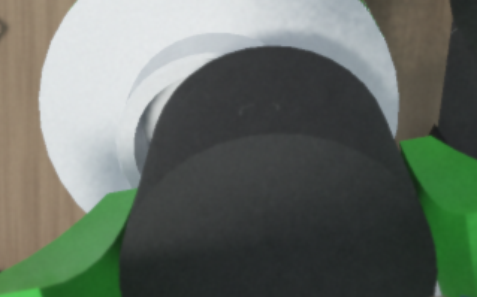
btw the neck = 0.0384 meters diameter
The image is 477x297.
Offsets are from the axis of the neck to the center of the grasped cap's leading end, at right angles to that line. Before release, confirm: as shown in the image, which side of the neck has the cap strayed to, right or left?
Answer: Right

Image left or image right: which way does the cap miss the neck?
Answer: Image right

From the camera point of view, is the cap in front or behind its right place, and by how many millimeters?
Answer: In front, 2.1 mm

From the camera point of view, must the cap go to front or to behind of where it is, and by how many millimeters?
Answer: To behind, 2.1 mm
